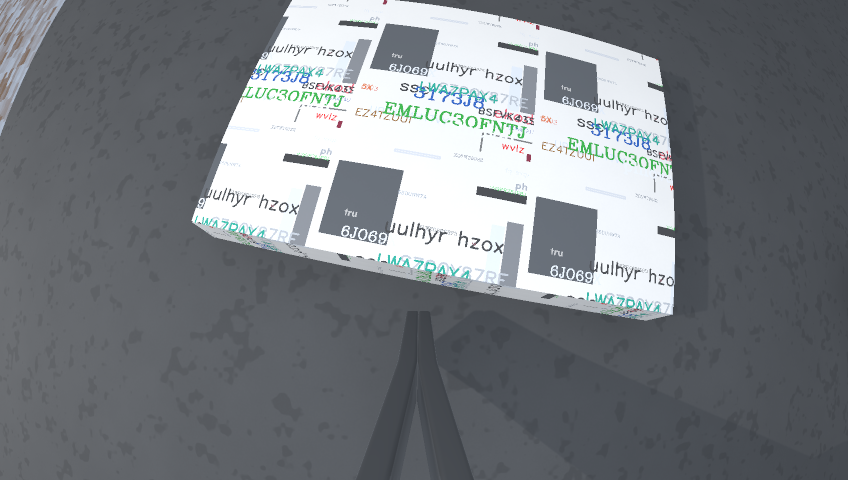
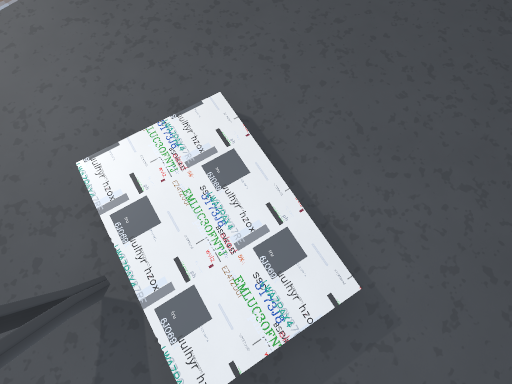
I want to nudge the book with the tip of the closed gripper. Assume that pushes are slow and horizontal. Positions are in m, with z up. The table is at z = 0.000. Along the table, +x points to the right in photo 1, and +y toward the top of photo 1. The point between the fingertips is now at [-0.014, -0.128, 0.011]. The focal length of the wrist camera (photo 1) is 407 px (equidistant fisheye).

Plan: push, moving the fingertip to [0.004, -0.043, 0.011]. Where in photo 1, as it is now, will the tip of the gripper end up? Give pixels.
[458, 134]

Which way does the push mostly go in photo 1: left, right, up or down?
up

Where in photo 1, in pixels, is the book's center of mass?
[457, 128]

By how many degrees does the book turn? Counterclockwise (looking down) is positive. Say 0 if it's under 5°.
0

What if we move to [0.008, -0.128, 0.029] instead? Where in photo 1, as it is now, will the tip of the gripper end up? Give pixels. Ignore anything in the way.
[482, 329]

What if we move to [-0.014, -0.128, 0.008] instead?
[418, 333]
